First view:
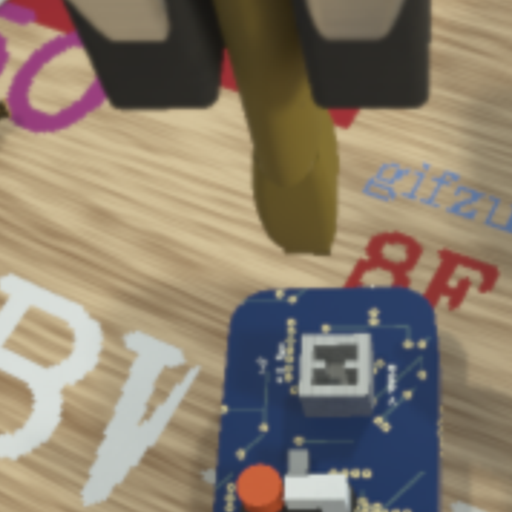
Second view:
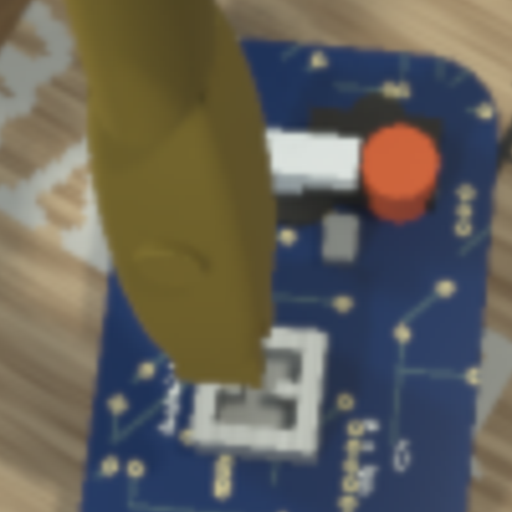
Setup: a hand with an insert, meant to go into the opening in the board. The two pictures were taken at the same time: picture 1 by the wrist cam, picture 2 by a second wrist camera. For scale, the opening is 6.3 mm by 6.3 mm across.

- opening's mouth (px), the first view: (334, 364)
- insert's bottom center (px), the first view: (308, 233)
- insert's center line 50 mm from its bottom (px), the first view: (272, 52)
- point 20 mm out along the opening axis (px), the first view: (316, 286)
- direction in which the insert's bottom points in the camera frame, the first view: [-0.06, 0.38, 0.92]
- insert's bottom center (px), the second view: (226, 349)
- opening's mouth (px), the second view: (258, 386)
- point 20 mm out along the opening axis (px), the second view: (239, 337)
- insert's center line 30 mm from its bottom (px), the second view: (162, 85)
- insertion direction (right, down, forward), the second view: [-0.01, 0.34, 0.94]
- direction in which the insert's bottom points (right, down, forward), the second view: [0.04, 0.60, 0.80]
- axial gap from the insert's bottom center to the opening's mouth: 28.2 mm
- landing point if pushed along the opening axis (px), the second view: (255, 416)
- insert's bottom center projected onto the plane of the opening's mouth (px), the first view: (335, 349)

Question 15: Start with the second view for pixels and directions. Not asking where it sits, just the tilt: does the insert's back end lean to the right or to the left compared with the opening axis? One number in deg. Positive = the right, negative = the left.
-3

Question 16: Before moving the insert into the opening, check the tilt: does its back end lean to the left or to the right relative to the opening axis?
left

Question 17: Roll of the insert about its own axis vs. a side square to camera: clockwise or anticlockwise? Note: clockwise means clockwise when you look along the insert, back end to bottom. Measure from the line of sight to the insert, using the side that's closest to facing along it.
clockwise

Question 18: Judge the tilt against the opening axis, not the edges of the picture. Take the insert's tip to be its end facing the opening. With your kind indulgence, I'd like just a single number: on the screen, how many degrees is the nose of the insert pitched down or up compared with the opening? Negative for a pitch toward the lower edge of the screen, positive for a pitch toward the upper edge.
-17°

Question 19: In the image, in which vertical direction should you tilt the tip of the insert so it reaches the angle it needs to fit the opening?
Up

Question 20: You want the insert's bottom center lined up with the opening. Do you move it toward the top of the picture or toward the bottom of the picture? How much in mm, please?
up, 2.3 mm

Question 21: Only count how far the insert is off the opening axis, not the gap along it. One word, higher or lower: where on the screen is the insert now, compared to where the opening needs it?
lower
